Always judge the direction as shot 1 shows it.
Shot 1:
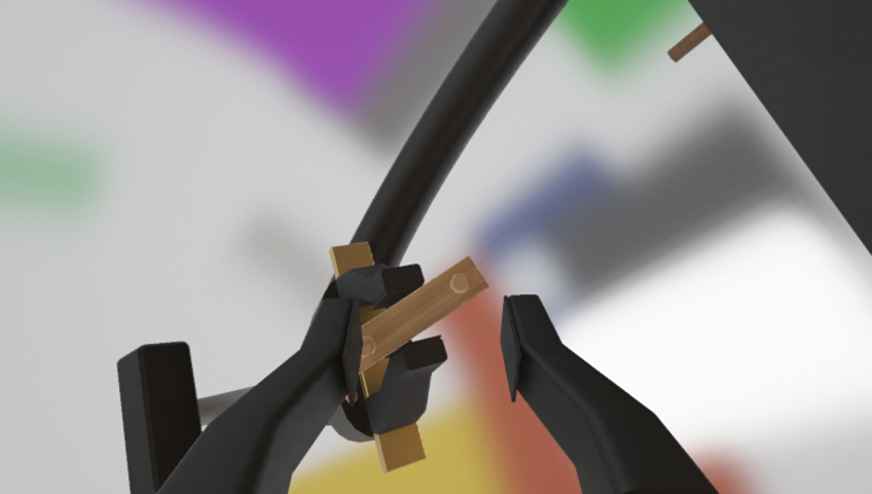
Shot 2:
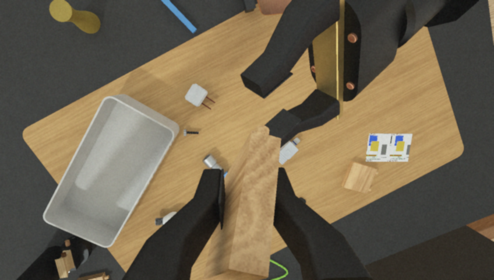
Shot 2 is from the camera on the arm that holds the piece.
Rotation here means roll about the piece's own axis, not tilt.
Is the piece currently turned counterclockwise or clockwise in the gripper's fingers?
counterclockwise

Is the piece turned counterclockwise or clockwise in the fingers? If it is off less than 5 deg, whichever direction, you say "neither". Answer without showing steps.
counterclockwise
